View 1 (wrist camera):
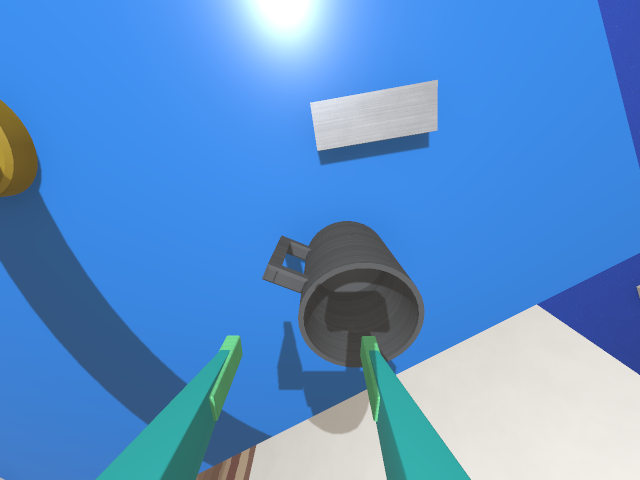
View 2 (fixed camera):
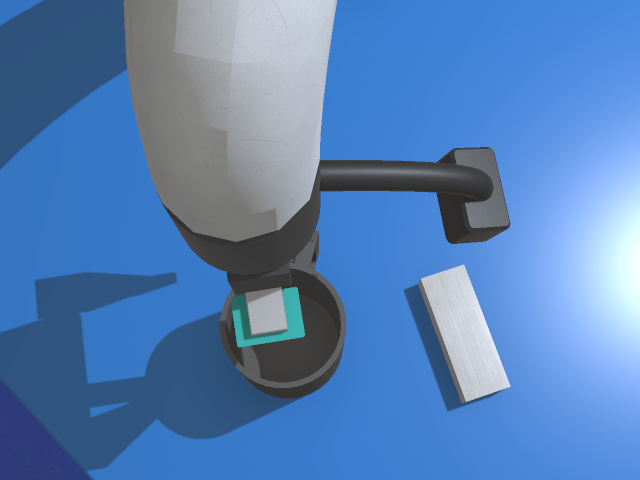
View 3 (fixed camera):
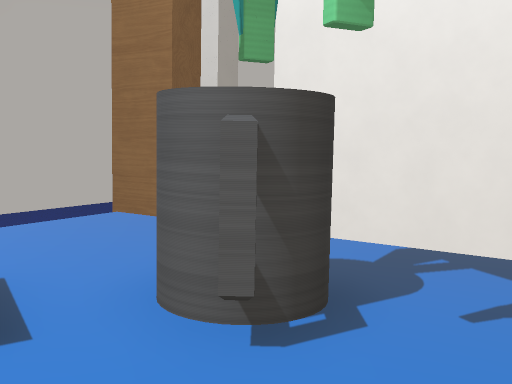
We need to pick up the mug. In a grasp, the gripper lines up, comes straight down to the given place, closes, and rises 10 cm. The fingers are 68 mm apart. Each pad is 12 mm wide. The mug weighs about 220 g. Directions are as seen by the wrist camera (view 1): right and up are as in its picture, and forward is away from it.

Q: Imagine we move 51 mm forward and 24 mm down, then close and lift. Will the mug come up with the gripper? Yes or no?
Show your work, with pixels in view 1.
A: Open fingertips: (263, 346) and (349, 346)
Their height above the table: 68 mm
Way in: a finger hits the mug at (364, 367).
Answer: No

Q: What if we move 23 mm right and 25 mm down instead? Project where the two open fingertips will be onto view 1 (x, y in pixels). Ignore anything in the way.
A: (281, 389) and (400, 389)

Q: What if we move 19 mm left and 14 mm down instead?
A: (208, 370) and (327, 370)

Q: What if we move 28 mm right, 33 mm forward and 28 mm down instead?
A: (296, 364) and (391, 364)

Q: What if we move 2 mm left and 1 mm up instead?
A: (238, 344) and (357, 344)
